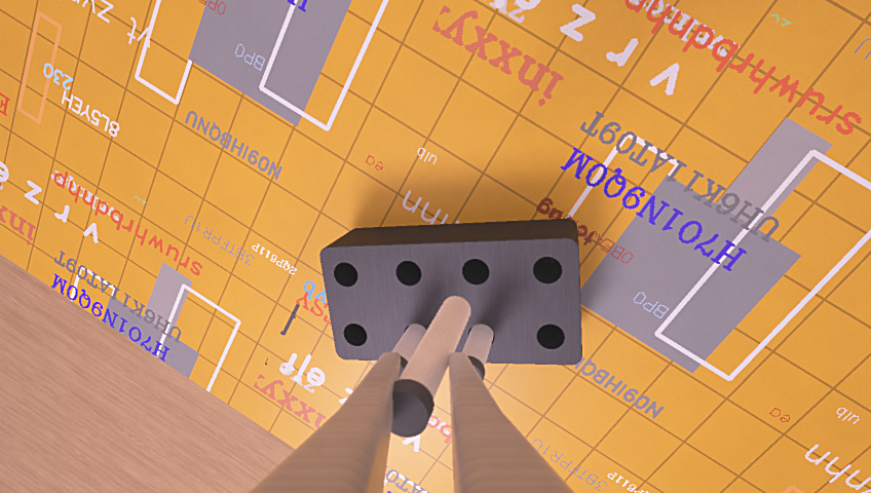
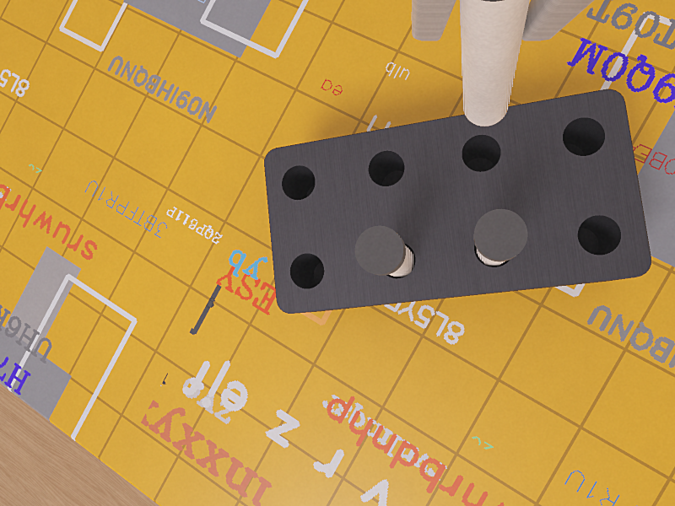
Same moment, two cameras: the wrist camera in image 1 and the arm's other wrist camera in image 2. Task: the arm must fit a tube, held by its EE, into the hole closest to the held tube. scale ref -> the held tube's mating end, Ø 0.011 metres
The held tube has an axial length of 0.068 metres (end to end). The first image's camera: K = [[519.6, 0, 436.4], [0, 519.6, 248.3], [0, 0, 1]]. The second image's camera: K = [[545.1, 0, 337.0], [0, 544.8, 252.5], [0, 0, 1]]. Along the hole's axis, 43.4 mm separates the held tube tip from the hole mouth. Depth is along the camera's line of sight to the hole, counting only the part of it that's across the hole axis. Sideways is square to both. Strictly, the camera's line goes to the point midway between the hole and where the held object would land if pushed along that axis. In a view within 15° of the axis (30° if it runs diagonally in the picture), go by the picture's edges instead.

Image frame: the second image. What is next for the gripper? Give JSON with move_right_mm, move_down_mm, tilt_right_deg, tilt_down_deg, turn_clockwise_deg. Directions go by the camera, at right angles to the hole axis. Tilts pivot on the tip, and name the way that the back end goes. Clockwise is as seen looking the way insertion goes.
{"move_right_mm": -0.2, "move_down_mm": 0.5, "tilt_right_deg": 0, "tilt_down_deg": 0, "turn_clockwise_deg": 0}
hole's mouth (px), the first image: (475, 271)
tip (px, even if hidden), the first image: (456, 308)
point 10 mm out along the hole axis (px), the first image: (471, 279)
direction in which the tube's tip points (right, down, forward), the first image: [0.23, -0.28, 0.93]
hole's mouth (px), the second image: (481, 153)
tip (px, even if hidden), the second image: (485, 106)
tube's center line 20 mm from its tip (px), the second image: (488, 74)
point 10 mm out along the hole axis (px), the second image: (481, 144)
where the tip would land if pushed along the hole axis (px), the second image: (481, 151)
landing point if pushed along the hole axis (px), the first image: (476, 270)
